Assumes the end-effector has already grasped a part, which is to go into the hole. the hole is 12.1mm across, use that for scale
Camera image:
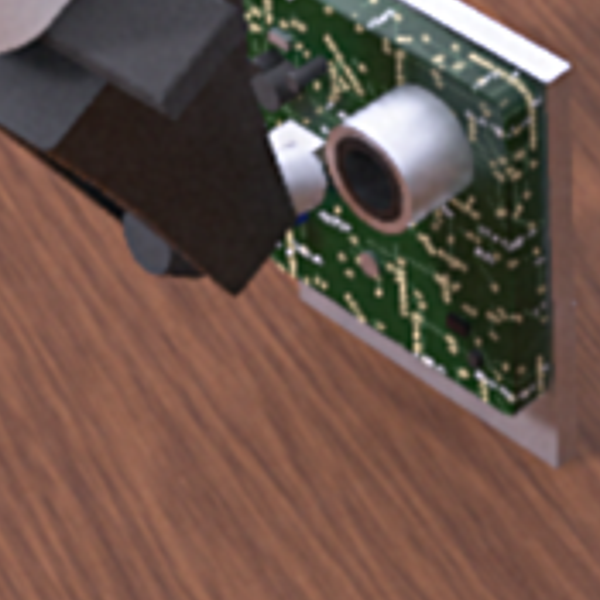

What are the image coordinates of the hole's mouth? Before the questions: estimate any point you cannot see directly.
(368, 179)
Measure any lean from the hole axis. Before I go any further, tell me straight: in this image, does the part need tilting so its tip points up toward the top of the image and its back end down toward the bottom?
Yes
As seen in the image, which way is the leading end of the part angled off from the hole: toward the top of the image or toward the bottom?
bottom
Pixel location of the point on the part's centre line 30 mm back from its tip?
(172, 229)
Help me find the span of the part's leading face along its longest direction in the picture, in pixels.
48 px
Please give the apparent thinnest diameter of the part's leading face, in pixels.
27 px
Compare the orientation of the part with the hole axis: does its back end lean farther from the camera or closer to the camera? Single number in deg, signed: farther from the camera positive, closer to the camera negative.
-6
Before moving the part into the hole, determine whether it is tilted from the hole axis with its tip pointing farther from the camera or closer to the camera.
Farther
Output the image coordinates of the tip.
(309, 171)
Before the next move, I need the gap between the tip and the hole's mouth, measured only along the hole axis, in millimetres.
7.3 mm
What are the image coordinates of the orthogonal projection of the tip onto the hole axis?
(337, 200)
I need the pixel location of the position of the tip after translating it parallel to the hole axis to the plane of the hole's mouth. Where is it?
(340, 151)
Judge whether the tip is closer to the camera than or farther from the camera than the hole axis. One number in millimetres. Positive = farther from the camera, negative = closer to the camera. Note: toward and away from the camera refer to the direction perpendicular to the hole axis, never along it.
2.6
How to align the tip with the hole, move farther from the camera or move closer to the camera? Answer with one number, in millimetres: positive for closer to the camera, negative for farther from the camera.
2.6
